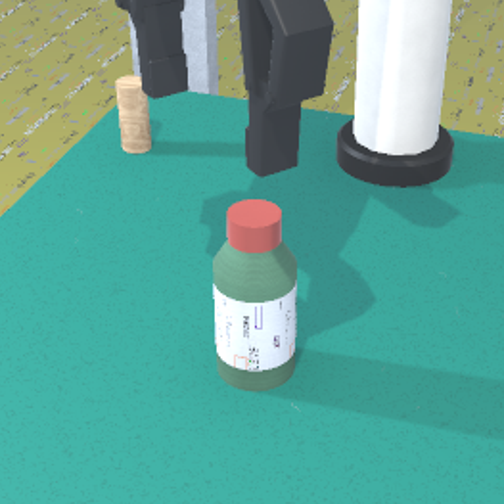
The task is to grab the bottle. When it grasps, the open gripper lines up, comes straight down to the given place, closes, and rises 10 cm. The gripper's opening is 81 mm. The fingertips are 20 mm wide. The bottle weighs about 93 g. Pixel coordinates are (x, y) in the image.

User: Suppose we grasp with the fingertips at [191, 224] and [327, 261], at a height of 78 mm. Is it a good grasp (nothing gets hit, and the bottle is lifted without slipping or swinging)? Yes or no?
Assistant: Yes
